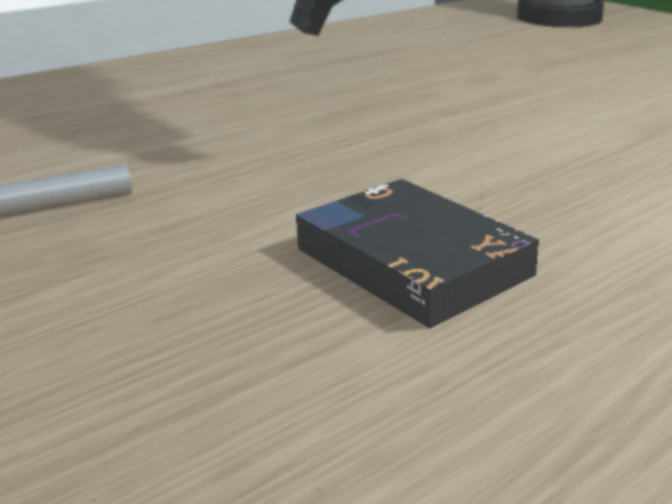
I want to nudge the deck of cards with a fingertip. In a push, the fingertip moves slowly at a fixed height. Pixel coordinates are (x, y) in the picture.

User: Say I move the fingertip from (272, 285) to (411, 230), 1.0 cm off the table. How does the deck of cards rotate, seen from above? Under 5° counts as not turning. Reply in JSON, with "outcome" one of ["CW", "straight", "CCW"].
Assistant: {"outcome": "CW"}
